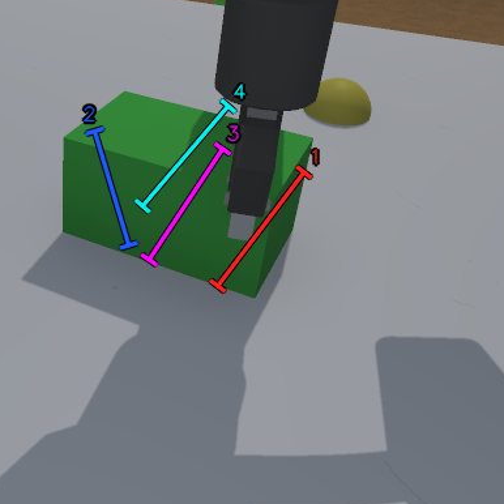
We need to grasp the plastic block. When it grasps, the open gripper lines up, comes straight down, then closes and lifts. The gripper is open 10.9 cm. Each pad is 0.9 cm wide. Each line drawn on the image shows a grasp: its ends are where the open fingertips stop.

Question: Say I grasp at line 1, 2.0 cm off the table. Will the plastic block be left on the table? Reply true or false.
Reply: false
